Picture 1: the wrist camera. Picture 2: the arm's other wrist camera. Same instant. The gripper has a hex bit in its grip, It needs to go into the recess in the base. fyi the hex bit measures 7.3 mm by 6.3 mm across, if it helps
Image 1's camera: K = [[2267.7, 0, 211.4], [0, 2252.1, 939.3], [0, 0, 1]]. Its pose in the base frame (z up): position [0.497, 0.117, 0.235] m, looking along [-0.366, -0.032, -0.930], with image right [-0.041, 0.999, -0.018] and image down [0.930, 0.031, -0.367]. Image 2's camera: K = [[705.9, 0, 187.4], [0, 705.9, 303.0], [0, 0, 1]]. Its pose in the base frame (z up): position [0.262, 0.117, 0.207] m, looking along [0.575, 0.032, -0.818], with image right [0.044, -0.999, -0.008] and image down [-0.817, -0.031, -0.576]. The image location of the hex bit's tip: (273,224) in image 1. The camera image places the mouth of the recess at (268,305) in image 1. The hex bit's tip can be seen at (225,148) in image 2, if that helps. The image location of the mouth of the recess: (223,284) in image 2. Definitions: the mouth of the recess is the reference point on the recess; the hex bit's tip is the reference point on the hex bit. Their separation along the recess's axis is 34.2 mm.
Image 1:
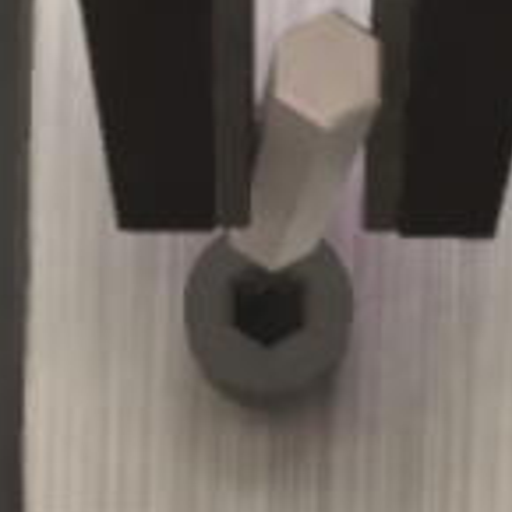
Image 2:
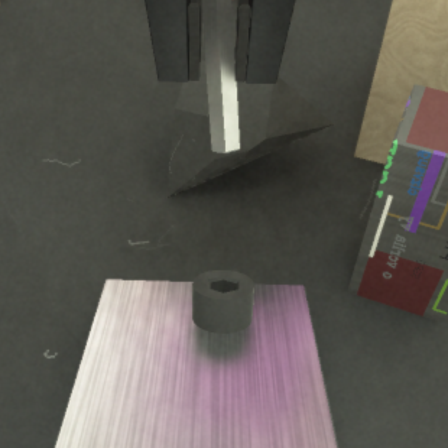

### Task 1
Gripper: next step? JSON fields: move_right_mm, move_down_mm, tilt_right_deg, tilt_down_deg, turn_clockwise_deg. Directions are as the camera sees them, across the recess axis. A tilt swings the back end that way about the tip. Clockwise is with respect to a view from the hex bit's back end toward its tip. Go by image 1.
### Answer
{"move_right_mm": -0.7, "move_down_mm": -1.6, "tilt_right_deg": -6, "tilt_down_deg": 0, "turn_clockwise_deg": 0}
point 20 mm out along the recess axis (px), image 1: (266,250)
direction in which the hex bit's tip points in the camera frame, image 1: [-0.07, -0.06, 1.00]
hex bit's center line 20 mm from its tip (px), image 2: (220,57)
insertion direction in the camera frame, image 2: [-0.01, 0.86, 0.50]
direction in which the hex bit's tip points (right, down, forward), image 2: [0.09, 0.86, 0.50]
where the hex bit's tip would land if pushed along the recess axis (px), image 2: (220,281)
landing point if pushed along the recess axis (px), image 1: (275,323)
